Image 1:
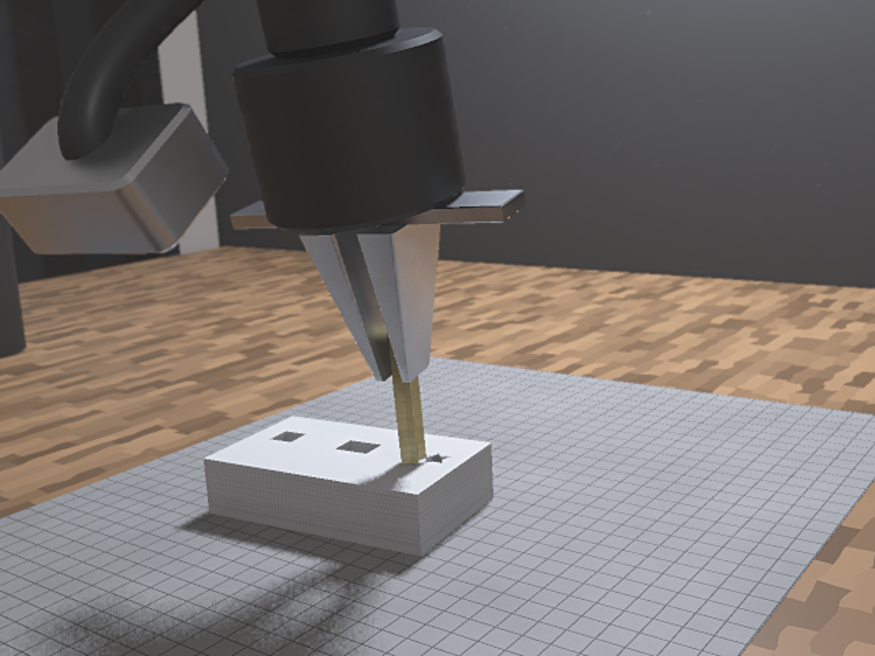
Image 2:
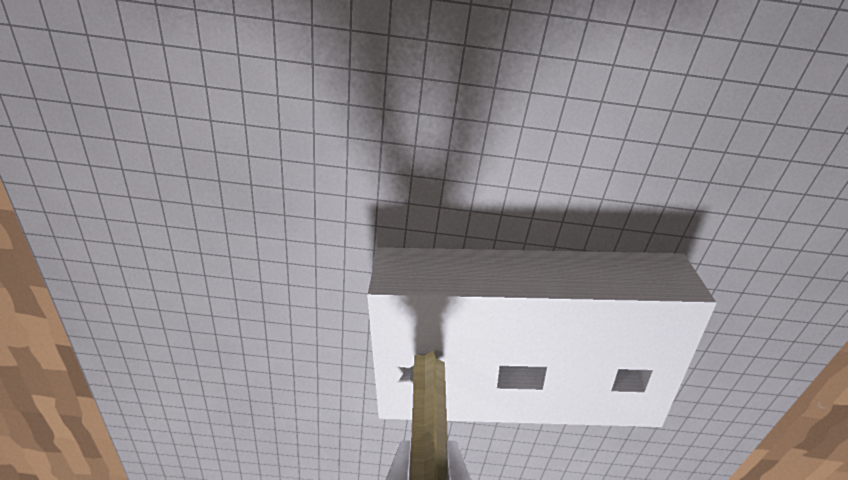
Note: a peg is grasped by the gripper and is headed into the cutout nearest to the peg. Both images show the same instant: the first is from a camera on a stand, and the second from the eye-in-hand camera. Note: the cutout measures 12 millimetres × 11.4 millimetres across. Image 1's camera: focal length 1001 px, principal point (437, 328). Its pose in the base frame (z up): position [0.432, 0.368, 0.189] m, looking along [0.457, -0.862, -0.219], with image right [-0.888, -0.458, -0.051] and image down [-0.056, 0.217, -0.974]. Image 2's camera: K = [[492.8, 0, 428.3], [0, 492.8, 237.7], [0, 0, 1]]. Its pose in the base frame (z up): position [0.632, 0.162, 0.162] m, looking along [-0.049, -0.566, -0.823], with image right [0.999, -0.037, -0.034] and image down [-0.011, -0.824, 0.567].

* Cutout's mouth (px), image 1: (434, 458)
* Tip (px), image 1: (412, 459)
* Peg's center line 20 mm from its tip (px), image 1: (407, 412)
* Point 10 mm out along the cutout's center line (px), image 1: (433, 434)
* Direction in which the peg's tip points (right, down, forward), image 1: [0.09, 0.97, 0.22]
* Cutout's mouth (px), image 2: (412, 375)
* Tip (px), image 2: (428, 361)
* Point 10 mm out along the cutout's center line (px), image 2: (410, 399)
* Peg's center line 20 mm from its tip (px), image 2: (427, 412)
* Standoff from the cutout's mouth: 1.5 mm
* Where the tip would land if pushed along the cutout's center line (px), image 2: (428, 358)
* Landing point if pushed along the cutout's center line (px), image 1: (412, 463)
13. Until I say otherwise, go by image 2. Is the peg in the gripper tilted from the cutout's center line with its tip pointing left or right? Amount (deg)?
2° left
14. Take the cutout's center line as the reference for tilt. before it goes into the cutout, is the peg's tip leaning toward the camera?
no
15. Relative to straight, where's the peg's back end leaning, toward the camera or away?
It's leaning toward the camera.
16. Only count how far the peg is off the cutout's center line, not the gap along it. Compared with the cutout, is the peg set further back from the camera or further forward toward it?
Further forward
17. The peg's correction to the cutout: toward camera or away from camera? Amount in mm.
Away from camera, 8.9 mm.
